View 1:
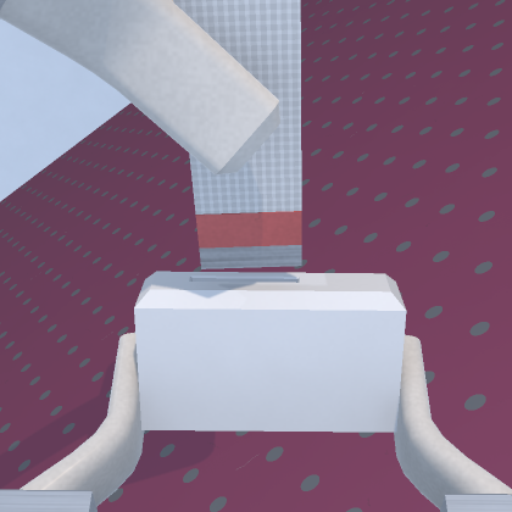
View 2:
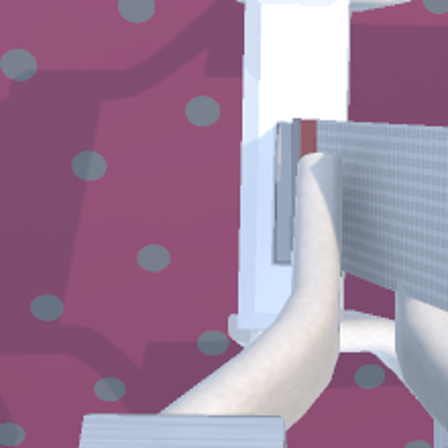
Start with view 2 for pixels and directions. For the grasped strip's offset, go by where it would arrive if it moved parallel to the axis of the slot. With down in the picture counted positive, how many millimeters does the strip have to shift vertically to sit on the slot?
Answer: 1.1 mm
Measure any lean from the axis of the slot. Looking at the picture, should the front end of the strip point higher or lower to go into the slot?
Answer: lower
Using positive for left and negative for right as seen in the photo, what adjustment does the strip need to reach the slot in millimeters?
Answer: +1.4 mm
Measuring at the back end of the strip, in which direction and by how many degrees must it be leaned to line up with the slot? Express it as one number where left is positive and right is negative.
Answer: +18.1°
